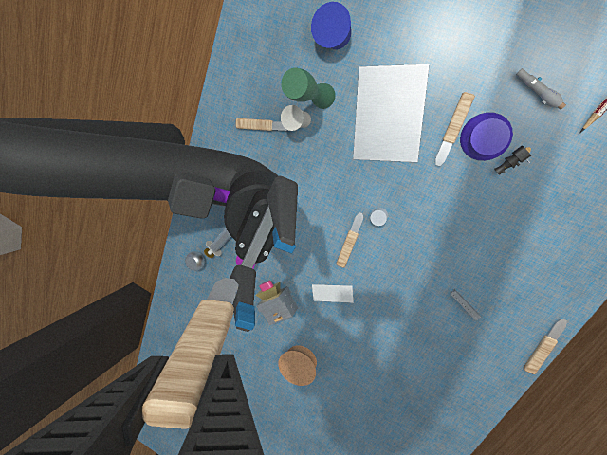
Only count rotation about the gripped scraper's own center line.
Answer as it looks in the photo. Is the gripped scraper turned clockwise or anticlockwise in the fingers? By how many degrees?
clockwise, 9.3 deg
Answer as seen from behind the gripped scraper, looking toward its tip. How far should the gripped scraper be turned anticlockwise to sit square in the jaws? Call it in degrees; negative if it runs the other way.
+9.3
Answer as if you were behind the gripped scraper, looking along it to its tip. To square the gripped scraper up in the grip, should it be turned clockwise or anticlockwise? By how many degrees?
anticlockwise, 9.3 deg
